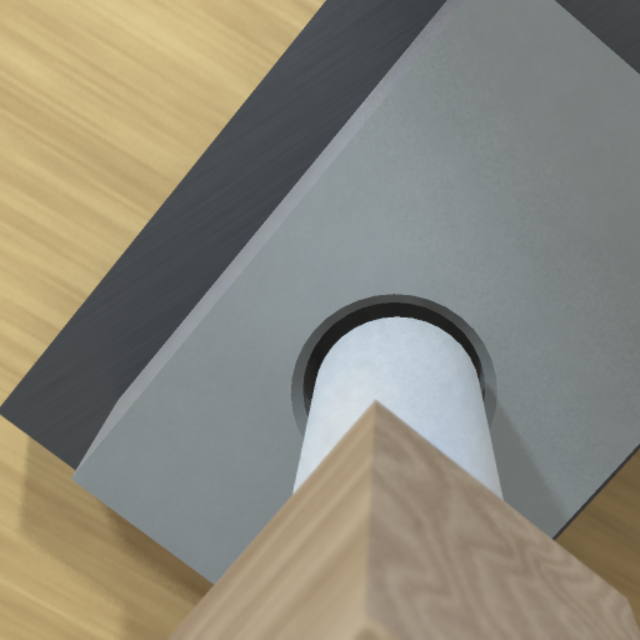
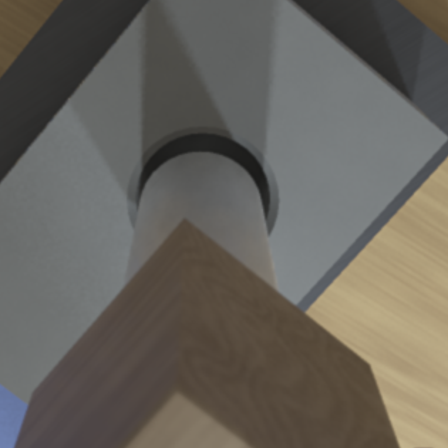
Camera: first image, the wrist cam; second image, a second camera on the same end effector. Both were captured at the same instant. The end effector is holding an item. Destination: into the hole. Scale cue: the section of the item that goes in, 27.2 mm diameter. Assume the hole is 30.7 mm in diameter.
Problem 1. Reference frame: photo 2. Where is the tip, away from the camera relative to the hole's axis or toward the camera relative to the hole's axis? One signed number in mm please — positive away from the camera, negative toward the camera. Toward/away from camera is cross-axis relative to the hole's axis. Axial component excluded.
1
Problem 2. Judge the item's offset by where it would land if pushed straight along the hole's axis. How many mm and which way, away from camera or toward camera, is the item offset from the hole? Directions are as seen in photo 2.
1 mm away from the camera.
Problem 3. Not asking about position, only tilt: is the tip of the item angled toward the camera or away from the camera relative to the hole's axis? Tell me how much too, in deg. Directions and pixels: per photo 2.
toward, 1°
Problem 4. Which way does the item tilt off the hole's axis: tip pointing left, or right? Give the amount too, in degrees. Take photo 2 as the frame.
left, 1°
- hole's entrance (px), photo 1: x=394, y=394
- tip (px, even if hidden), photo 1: x=397, y=393
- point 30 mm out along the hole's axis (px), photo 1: x=396, y=460
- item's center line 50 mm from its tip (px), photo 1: x=397, y=513
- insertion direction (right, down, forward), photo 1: [-0.01, -0.23, 0.97]
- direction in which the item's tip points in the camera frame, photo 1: [0.00, -0.22, 0.98]
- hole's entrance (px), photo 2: x=202, y=201
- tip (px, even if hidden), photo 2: x=200, y=208
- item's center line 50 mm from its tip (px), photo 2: x=200, y=298
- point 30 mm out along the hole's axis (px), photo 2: x=201, y=245
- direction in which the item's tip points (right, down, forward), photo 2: [0.00, -0.22, 0.98]
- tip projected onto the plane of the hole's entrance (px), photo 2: x=200, y=204
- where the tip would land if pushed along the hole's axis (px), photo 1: x=397, y=388
